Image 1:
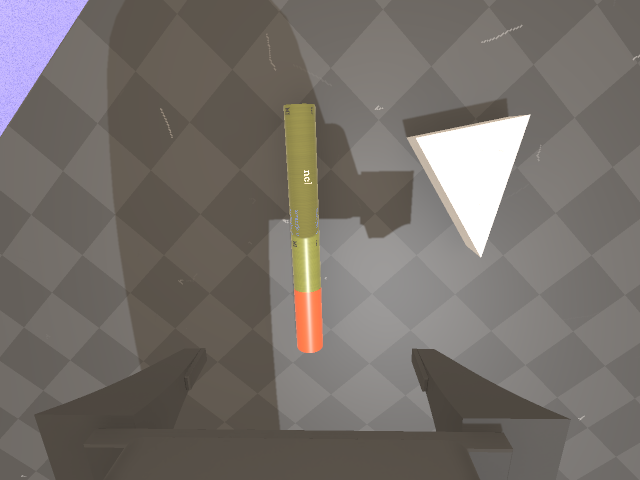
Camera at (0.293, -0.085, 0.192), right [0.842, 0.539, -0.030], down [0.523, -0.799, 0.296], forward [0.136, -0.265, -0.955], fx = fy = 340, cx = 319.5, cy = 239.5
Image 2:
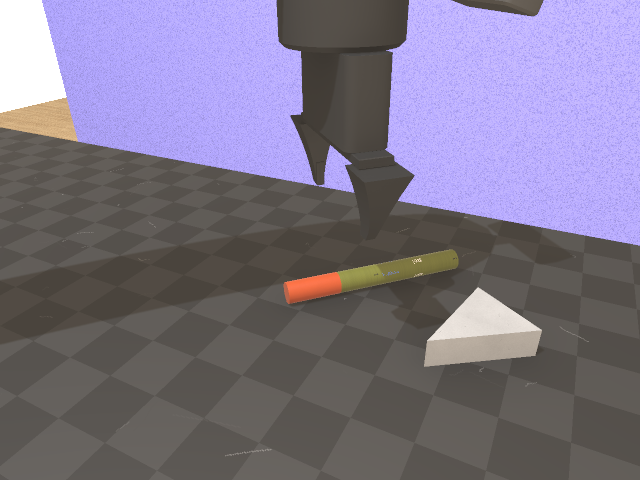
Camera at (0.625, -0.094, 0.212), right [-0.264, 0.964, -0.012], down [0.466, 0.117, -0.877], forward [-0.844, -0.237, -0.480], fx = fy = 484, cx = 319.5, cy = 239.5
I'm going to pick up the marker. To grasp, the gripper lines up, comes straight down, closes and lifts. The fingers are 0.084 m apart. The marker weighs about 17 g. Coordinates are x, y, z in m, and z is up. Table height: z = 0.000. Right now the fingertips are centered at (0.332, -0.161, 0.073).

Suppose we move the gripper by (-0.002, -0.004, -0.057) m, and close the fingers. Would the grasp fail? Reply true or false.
true
